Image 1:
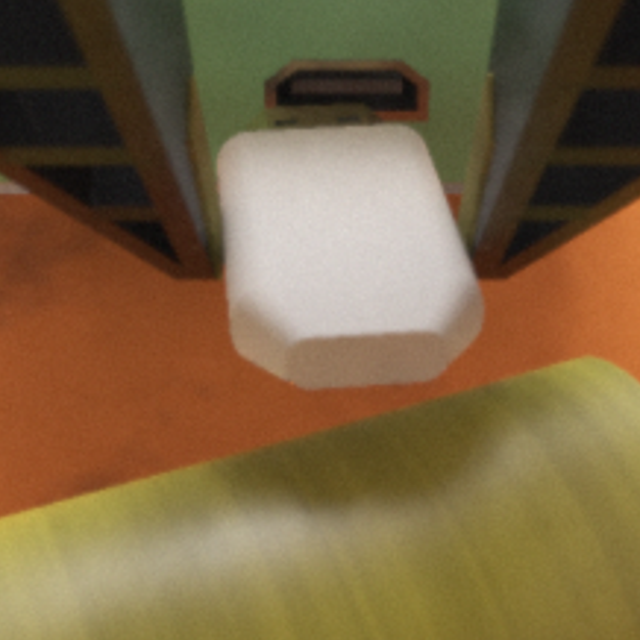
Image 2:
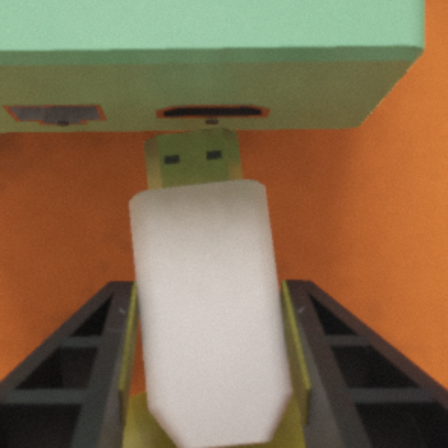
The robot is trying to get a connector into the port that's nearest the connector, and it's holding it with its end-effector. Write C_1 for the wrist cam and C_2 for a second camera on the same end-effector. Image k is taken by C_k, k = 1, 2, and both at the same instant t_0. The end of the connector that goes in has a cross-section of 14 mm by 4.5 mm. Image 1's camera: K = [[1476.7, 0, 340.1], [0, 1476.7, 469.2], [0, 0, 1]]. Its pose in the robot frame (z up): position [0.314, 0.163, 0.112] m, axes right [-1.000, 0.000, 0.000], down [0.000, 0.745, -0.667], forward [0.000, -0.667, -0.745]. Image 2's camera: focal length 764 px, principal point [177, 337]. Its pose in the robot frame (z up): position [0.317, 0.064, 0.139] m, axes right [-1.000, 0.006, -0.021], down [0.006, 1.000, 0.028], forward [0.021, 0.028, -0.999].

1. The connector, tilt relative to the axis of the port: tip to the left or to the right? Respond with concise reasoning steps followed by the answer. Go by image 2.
Tip at [190, 137]
30 mm back along its center line: [212, 332]
If it were straight, that would be at [191, 337]
The difference has a component of 21.4 px to the right
At about 6.85 px/mm, that's 21.4 / 6.85 = 3.1 mm
Its rear end leans asin(3.1 / 30) = 6° that way, so its tip points to the left
Answer: left

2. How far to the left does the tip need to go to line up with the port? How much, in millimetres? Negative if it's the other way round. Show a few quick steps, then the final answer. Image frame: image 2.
Tip at [190, 137], port at [212, 111]
Gap along the axis ≈ 3.3 mm
Pushed straight in, it lands at [190, 115]
Its miss has a component of 22.7 px to the left
Scale that way ≈ 6.76 px/mm
Offset = 22.7 / 6.76 = 3.4 mm
Answer: -3.4

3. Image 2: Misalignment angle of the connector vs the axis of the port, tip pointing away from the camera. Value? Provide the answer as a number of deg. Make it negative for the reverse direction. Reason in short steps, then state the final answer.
If it were straight, the connector would be seen about 77° from end-on
It's seen about 64° from end-on
Its rear end leans 77 - 64 = 13° nearer to the camera, so its tip points further from the camera
Answer: +13

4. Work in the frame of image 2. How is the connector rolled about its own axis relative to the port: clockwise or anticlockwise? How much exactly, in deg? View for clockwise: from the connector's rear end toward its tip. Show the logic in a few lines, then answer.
Across its tip, its midline runs from [143, 142] to [236, 132]
Matched to the port, that would run from [143, 142] to [236, 132]
So it's rolled about 0°
Answer: 0°
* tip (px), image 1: [313, 126]
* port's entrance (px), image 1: [347, 90]
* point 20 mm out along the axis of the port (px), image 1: [347, 215]
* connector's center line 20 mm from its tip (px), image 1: [333, 211]
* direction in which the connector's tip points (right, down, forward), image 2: [-0.10, -0.97, 0.20]
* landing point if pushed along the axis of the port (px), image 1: [314, 107]

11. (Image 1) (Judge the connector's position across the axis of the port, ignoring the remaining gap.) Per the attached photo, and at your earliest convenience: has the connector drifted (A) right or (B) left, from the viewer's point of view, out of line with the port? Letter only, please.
B

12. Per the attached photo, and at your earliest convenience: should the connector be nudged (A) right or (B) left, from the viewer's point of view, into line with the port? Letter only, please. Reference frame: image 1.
A

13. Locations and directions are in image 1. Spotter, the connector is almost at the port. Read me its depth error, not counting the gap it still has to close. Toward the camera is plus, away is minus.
-2.0 mm

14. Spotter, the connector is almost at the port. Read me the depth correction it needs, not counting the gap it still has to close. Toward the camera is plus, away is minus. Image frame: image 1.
+2.0 mm
